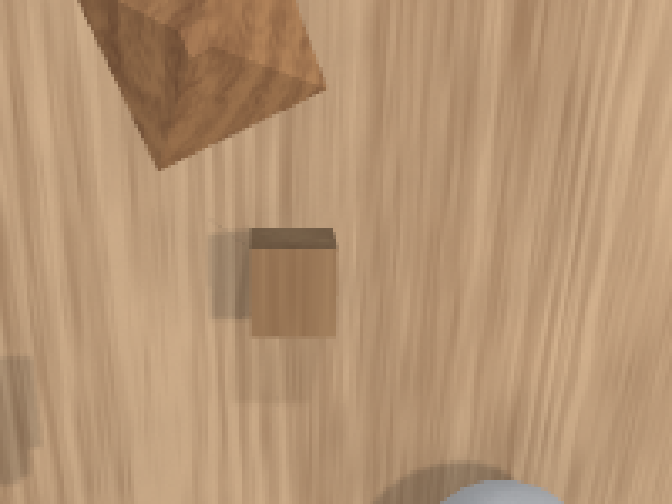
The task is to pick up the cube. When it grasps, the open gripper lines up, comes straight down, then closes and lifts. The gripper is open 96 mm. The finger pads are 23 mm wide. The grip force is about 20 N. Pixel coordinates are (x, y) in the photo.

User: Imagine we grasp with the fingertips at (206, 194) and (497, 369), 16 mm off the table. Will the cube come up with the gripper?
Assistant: Yes
